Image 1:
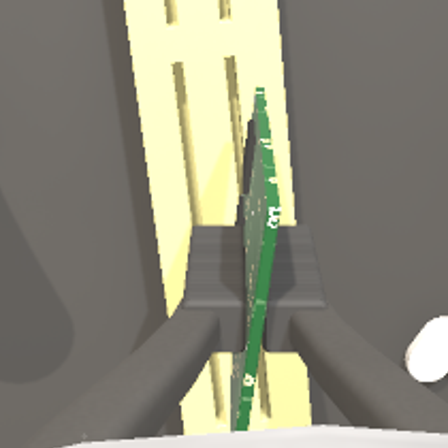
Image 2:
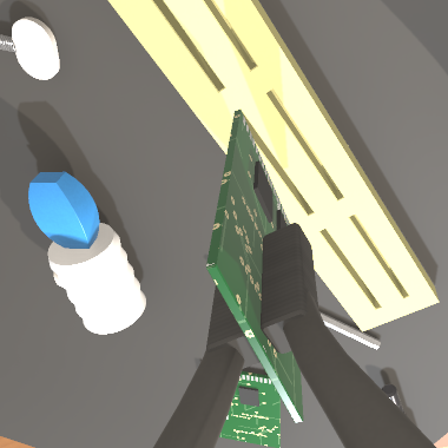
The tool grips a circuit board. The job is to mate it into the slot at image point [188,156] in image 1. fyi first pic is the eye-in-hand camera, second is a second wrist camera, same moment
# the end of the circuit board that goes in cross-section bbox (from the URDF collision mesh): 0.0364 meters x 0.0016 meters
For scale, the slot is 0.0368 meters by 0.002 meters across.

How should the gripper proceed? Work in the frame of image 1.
Tilt the circuit board's tail end 4.4 degrees right, pivoting on its tip. Roll it 12.5 degrees counterclockwise, as seen from its tail end. Shift the circuit board 10.1 mm left and 4.1 mm toward the camera. Then slide it straight in.

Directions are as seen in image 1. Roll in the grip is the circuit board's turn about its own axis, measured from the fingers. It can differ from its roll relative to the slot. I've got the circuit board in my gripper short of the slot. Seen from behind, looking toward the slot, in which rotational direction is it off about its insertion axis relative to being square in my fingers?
Clockwise

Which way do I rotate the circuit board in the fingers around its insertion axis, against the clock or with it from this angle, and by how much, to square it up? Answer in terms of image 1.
Against the clock, 6.8°
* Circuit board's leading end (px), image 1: [247, 181]
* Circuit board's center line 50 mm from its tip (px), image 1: [252, 301]
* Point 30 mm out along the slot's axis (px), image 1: [194, 210]
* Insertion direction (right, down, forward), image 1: [-0.08, -0.35, 0.93]
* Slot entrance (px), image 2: [307, 148]
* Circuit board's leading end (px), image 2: [265, 174]
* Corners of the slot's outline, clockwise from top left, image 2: [265, 93], [272, 89], [343, 197], [337, 200]
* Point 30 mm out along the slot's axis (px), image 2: [305, 208]
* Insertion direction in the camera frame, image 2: [0.07, -0.60, 0.80]
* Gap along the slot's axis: 9.5 mm
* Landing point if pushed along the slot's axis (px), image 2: [268, 157]
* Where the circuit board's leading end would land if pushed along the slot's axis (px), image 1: [243, 166]

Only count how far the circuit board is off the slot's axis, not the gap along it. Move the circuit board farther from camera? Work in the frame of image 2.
No

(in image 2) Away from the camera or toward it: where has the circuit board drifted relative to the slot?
Away from it
